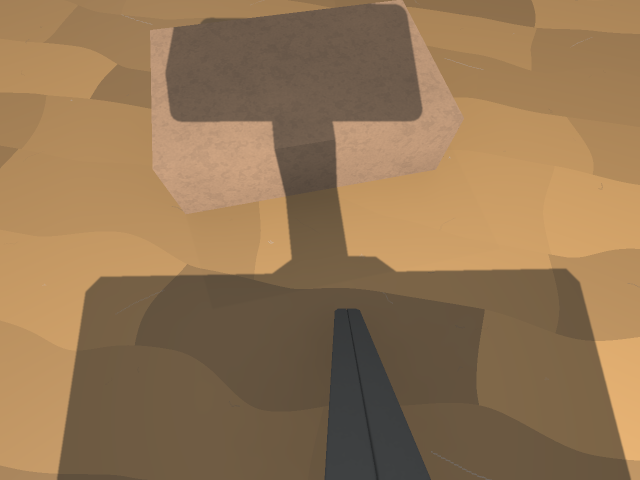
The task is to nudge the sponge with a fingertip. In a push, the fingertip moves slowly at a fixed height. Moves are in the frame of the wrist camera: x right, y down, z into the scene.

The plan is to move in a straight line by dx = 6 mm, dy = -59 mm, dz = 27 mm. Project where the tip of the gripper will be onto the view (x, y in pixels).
(357, 143)

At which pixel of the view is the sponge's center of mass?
(298, 102)

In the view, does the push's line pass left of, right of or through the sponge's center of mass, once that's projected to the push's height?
Right of it

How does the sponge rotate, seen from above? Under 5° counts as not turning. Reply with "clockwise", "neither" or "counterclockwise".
counterclockwise
